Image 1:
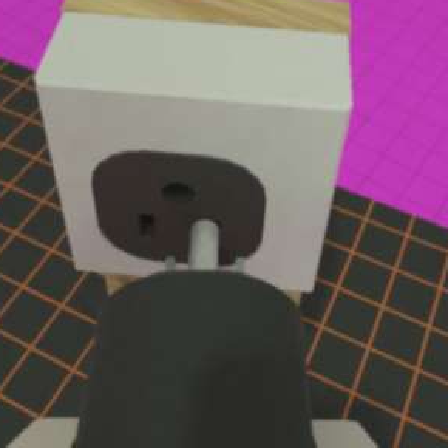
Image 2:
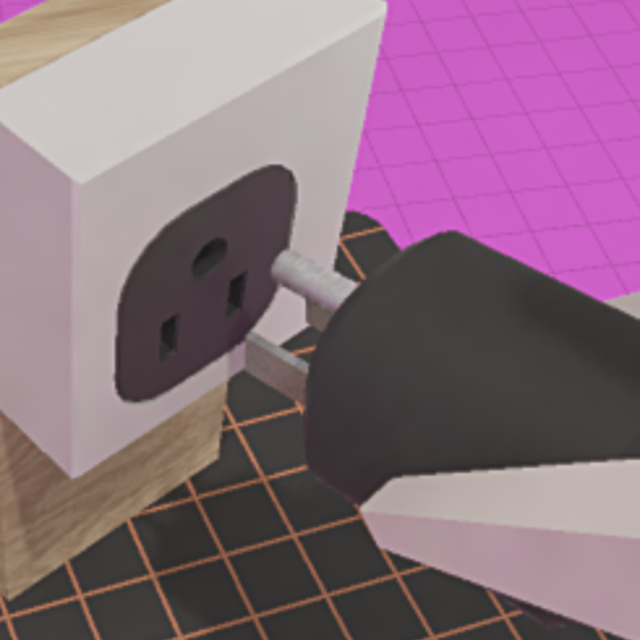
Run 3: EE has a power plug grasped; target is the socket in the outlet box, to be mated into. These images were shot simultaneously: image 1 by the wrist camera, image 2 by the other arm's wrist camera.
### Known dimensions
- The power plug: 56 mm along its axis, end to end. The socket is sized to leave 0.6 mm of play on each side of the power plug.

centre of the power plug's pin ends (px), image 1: (205, 249)
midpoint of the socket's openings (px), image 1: (179, 214)
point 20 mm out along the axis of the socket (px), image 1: (161, 310)
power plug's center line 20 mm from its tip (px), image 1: (200, 350)
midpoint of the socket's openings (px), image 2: (206, 290)
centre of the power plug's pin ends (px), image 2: (278, 297)
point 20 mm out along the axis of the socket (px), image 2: (311, 374)
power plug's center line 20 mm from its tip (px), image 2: (400, 366)
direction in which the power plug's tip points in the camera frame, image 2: [-0.67, -0.51, 0.53]
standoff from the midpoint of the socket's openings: 8 mm
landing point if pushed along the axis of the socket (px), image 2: (238, 266)
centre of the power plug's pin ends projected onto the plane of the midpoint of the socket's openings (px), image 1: (210, 214)

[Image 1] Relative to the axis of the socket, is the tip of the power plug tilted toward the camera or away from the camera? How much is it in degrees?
6 degrees away

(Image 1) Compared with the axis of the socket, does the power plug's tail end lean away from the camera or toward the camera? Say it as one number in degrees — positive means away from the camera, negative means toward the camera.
-6

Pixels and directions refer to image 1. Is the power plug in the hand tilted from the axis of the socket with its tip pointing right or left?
left

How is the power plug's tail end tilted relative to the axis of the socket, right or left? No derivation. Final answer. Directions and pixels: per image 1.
right

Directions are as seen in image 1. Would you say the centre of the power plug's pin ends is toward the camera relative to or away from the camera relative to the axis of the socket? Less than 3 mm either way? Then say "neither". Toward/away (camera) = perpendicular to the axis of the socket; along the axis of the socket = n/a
neither

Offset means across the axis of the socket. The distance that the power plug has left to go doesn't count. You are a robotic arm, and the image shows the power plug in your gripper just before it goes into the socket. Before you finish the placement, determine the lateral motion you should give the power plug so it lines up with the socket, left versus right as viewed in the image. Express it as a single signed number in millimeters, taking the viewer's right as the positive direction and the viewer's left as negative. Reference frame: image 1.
-6 mm

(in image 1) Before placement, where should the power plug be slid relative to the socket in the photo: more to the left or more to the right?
It should be slid more to the left.

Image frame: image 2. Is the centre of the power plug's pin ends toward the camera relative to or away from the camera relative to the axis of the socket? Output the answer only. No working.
away

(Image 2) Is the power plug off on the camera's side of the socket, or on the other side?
the other side
